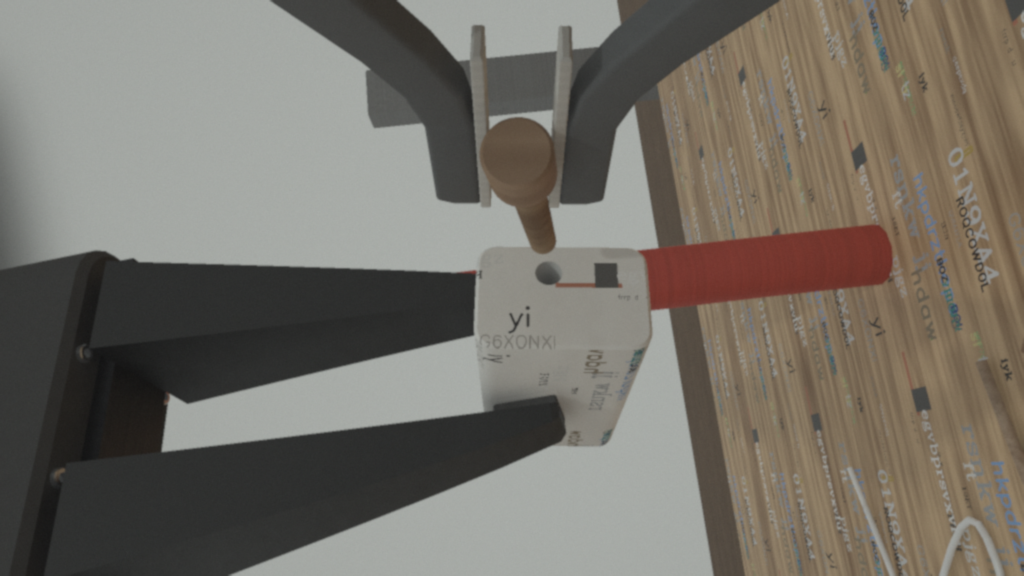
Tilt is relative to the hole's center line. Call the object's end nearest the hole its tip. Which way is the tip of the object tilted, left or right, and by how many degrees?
Right, 4 degrees
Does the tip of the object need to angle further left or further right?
Further left
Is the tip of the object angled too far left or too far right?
Too far right
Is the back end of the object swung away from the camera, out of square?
No
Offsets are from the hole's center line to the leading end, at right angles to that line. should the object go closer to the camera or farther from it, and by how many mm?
closer to the camera, 1.2 mm
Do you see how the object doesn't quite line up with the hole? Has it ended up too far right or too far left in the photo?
It's ended up too far left.
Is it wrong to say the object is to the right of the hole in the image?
Yes
